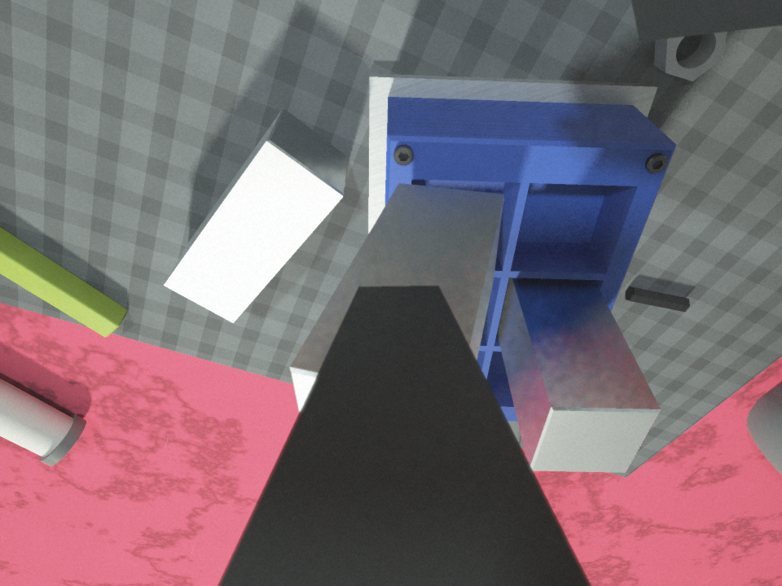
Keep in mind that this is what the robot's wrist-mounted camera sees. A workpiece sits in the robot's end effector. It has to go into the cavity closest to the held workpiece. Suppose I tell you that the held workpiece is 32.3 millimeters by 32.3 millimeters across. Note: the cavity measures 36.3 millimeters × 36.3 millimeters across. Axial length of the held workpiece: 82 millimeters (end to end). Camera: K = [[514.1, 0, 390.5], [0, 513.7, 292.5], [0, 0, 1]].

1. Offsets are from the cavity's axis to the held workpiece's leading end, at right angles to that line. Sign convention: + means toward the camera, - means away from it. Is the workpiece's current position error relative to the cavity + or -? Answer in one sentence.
The error is +.
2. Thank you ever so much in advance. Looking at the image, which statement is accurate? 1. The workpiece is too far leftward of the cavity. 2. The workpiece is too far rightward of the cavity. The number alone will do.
1
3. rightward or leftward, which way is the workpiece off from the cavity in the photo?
leftward
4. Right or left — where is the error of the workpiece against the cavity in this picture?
Left
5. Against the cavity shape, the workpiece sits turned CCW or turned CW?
CCW
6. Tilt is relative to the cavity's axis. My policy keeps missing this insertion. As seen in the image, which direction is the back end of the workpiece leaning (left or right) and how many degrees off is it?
Left, 15 degrees
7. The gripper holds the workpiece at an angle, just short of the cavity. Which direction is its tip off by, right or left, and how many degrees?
Right, 15 degrees
